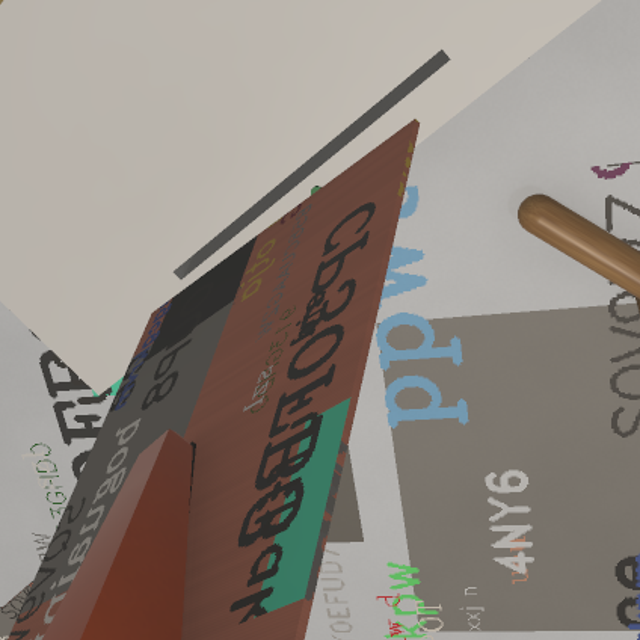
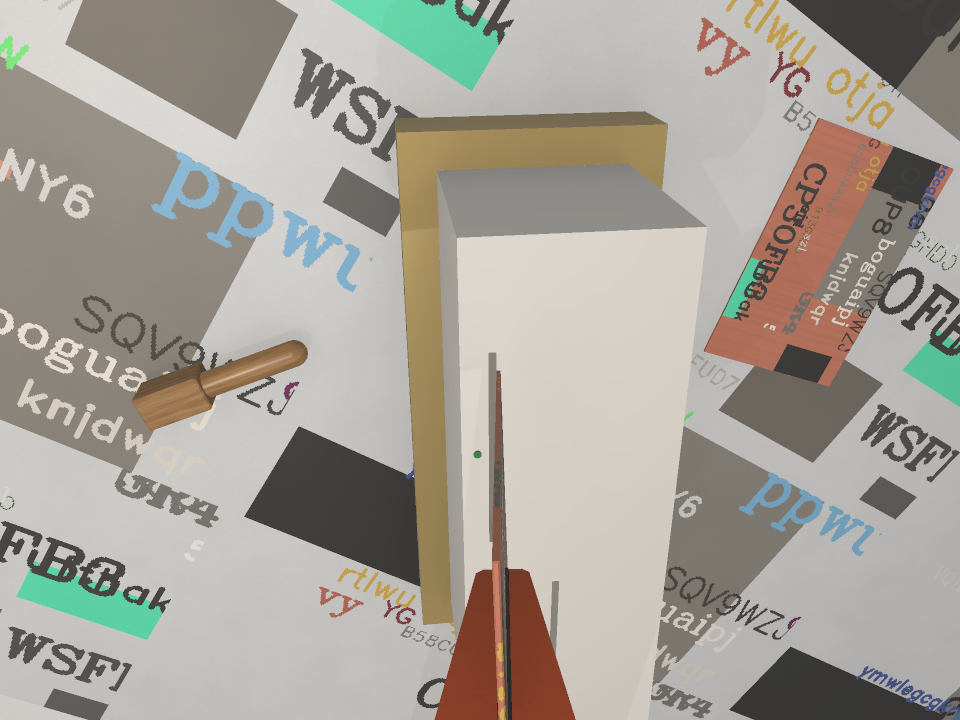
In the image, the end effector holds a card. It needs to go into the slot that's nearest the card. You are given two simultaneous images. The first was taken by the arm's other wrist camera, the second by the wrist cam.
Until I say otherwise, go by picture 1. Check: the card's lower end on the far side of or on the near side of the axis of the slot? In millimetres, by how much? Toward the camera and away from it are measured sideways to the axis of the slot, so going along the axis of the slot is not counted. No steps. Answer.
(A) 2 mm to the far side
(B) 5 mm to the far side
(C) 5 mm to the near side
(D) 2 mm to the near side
A
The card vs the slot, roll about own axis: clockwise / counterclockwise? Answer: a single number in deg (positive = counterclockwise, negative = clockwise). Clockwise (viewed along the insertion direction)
1.3
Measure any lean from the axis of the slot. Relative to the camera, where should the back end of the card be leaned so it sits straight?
Toward the camera
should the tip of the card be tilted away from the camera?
yes
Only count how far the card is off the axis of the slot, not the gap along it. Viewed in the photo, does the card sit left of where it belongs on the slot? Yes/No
Yes
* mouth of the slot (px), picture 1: (301, 173)
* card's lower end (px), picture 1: (271, 227)
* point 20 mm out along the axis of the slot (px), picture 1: (281, 225)
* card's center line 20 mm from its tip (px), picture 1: (237, 322)
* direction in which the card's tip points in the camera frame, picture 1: [0.24, -0.69, 0.69]
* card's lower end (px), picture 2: (502, 485)
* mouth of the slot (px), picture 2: (492, 452)
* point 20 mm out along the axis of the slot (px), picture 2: (504, 501)
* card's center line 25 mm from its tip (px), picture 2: (502, 535)
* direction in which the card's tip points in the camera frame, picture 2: [0.02, -0.25, 0.97]
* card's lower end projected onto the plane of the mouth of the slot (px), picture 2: (492, 444)
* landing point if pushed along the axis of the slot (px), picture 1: (289, 183)
